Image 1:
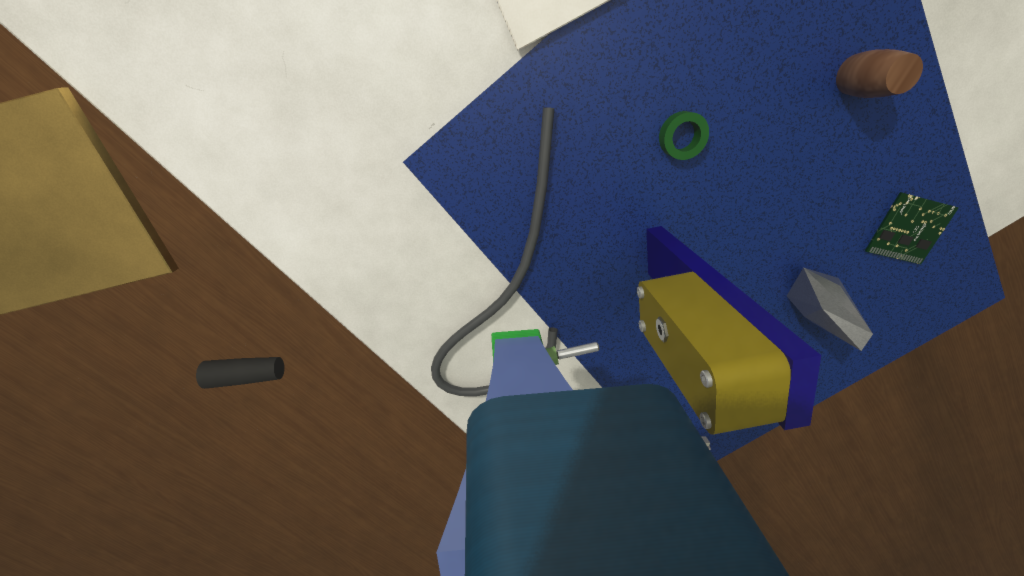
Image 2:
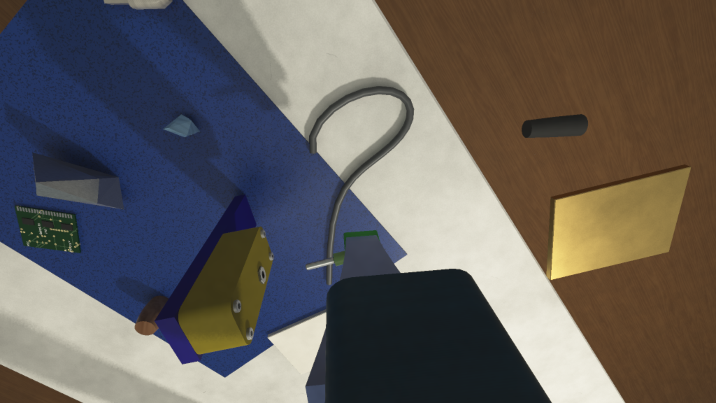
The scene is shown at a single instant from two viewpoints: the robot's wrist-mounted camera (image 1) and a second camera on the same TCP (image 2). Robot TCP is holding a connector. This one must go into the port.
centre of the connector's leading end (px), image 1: (598, 346)
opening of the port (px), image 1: (660, 329)
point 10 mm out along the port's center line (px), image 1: (637, 334)
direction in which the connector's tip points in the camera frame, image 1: [0.97, -0.22, -0.05]
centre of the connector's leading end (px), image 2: (306, 267)
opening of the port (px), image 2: (263, 274)
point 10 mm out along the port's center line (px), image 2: (279, 271)
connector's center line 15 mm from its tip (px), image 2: (329, 261)
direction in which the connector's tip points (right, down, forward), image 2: [-0.97, 0.25, 0.00]
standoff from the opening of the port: 27.4 mm
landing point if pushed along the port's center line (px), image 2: (262, 275)
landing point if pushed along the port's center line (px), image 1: (662, 334)
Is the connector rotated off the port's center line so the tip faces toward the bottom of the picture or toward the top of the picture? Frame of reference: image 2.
down
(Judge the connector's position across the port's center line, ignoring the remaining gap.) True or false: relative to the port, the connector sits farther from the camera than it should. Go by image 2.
False
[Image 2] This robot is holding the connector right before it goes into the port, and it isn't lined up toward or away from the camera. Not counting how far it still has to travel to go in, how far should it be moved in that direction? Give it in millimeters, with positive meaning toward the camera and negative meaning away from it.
-2.2 mm
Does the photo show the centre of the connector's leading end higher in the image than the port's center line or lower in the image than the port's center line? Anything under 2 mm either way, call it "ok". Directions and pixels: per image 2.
ok
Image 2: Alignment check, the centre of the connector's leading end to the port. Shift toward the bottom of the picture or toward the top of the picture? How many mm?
up, 0.6 mm
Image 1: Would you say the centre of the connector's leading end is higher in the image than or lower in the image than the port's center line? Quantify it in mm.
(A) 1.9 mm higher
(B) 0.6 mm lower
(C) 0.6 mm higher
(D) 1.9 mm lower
D
